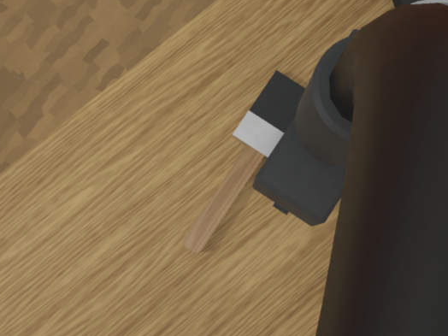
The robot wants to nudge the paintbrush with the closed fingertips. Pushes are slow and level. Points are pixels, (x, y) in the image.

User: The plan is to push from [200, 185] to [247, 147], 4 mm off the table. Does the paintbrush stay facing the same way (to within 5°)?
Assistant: Yes.
